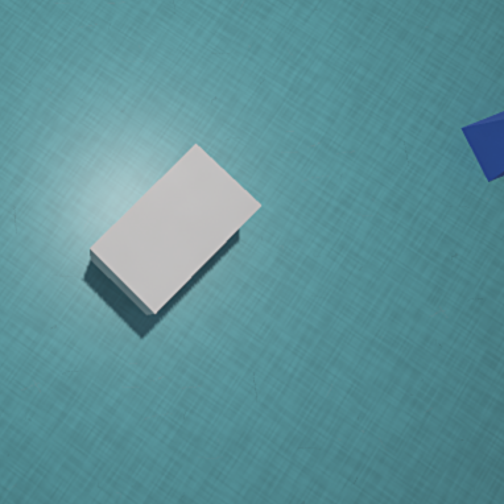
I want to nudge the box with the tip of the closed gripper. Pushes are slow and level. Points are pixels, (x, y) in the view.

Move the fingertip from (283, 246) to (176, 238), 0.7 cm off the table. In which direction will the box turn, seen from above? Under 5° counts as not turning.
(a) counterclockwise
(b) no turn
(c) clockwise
a
